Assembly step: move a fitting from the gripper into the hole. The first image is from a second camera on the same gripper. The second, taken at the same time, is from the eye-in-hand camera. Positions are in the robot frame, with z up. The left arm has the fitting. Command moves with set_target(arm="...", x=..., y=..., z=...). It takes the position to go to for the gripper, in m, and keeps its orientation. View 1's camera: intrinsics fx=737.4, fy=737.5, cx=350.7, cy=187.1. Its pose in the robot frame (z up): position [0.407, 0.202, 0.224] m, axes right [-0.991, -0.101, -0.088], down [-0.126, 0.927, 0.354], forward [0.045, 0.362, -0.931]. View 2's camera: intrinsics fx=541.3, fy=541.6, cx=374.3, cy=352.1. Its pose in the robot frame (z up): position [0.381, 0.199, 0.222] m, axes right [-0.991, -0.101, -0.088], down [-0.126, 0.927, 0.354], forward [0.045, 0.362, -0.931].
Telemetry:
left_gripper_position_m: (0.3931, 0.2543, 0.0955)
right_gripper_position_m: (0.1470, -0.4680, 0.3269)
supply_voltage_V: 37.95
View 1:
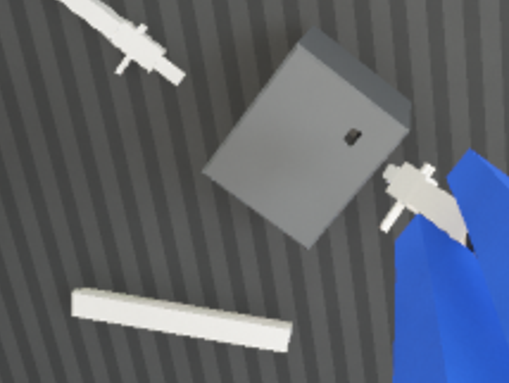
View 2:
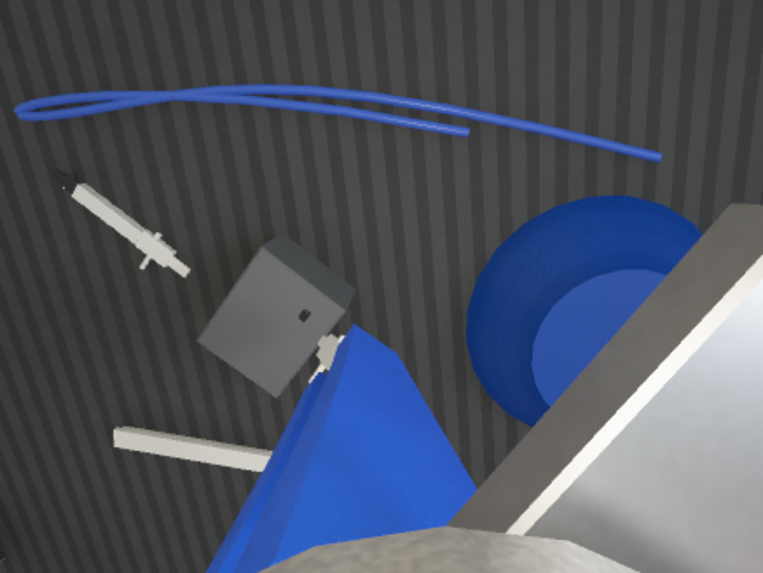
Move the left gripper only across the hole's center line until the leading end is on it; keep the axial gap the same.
set_target(arm="left", x=0.4043, y=0.2535, z=0.0955)
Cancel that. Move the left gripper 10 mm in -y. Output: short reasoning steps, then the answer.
Now at (0.3931, 0.2543, 0.0955)
Move by (0.0000, -0.0100, 0.0000)
x: 0.3931 + 0.0000 = 0.3931
y: 0.2543 - 0.0100 = 0.2443
z: 0.0955 + 0.0000 = 0.0955
Answer: set_target(arm="left", x=0.3931, y=0.2443, z=0.0955)
